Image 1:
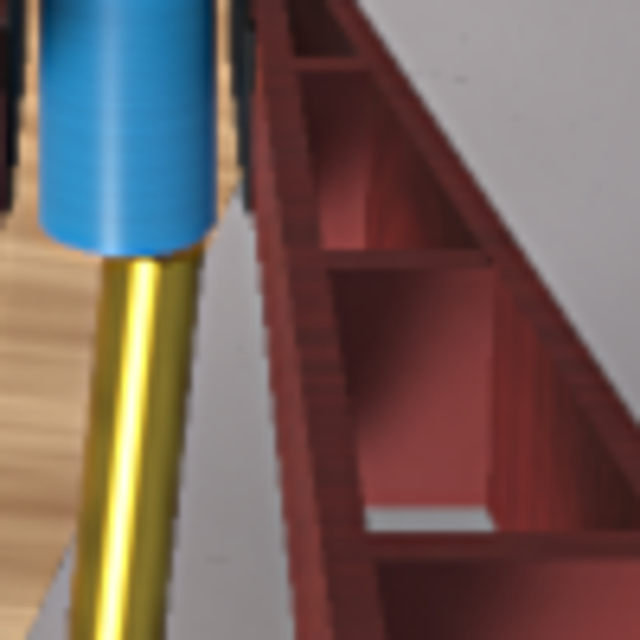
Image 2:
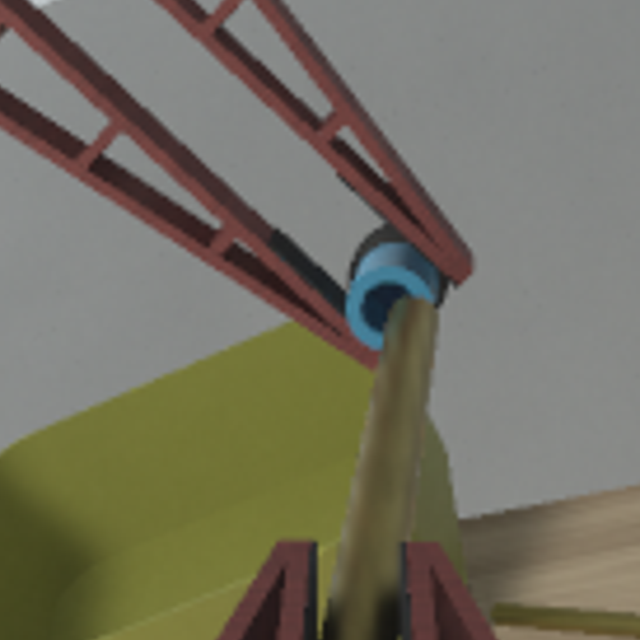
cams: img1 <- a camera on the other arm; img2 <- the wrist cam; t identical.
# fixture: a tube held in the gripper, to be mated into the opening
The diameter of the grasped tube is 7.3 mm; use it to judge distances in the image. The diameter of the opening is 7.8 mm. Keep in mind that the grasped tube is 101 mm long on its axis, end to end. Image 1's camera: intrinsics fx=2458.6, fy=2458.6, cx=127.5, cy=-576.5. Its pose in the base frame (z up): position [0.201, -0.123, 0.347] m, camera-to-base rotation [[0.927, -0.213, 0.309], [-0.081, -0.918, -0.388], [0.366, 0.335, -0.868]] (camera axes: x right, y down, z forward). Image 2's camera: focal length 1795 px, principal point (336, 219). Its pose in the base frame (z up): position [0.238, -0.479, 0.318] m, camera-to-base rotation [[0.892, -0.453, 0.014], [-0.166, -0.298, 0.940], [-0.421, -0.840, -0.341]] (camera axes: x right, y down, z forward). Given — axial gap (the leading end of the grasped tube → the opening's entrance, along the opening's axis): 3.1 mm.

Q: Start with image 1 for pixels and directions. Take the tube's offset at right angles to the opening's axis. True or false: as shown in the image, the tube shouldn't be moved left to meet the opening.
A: False

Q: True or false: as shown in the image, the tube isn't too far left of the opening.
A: True
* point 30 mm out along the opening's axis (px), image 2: (374, 361)
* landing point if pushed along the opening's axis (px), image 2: (414, 315)
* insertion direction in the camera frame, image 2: [0.09, -0.17, 0.98]

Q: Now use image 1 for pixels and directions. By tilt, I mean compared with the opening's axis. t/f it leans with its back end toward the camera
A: false

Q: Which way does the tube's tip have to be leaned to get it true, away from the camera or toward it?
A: Away
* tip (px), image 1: (154, 237)
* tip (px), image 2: (413, 319)
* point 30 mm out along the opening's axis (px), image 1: (128, 616)
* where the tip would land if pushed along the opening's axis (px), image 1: (154, 196)

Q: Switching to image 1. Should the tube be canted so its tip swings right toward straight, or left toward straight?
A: Left
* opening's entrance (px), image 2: (389, 309)

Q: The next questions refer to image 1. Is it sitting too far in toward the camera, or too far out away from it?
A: Too far out away from it

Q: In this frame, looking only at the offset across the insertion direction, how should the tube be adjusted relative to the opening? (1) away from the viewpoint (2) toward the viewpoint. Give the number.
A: 2
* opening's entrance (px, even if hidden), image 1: (128, 215)
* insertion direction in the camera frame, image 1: [0.00, -0.99, -0.12]
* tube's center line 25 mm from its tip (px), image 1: (124, 548)
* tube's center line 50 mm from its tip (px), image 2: (388, 465)
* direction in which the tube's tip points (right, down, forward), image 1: [0.09, -0.98, -0.19]
